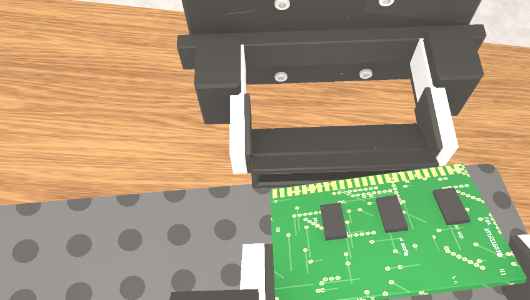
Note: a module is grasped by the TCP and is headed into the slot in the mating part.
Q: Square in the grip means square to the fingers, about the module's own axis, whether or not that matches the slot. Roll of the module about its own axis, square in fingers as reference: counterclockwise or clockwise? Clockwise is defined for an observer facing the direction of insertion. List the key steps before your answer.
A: Across its leading end, its midline runs from x=272, y=190 to x=459, y=165
Square in the fingers, that would run from x=271, y=181 to x=458, y=175
So it's rolled about 8° counterclockwise
So: Counterclockwise
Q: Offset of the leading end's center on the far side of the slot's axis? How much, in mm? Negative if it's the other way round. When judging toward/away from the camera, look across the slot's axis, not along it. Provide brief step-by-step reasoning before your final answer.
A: Leading end at x=364, y=178, slot at x=344, y=176
Gap along the axis ≈ 15.7 mm
Pushed straight in, it lands at x=355, y=144
Its miss has a component of 29.1 px toward the camera
Scale that way ≈ 2.6 px/mm
Offset = 29.1 / 2.6 = 11.2 mm
So: -11.2
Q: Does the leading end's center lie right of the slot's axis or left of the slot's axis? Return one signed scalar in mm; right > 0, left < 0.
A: 5.4
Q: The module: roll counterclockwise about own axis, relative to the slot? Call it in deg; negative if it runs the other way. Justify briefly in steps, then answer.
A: Across its leading end, its midline runs from x=272, y=190 to x=459, y=165
Matched to the slot, that would run from x=271, y=181 to x=458, y=175
So it's rolled about 8° counterclockwise
So: 8
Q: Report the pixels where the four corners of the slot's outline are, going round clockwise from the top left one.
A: x=258, y=175, x=431, y=170, x=429, y=178, x=259, y=183
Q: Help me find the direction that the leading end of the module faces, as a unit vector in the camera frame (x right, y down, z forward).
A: [-0.01, -0.58, 0.81]
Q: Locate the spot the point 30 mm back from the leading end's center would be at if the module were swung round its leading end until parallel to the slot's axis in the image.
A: x=389, y=265
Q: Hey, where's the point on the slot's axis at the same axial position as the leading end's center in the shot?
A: x=352, y=212
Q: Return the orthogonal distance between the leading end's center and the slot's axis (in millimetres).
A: 12.4 mm
